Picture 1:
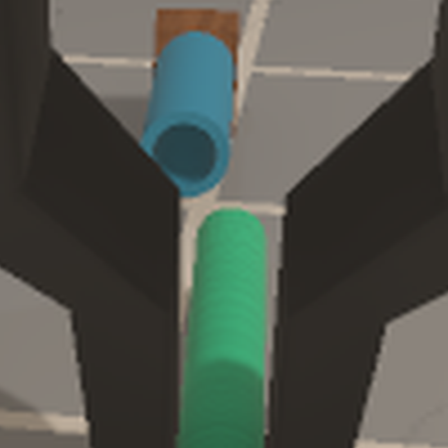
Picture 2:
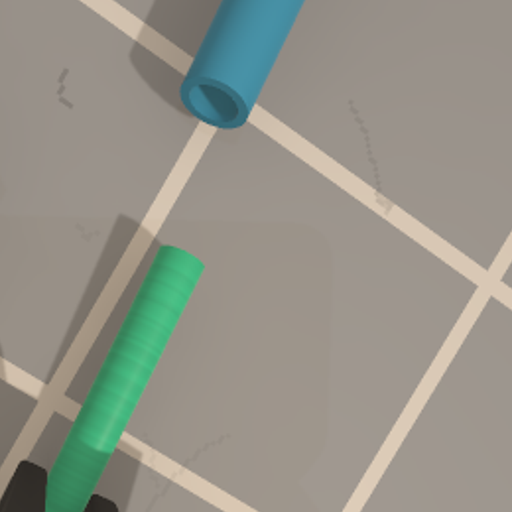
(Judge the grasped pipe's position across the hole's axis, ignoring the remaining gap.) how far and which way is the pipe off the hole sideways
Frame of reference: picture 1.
5.7 mm right
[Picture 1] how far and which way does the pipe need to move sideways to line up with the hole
5.7 mm left
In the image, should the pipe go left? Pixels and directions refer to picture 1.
Yes
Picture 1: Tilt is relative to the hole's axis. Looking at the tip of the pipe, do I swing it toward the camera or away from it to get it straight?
Away
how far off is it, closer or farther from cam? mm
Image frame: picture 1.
farther, 1.0 mm
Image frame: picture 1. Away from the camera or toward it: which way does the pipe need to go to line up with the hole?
toward
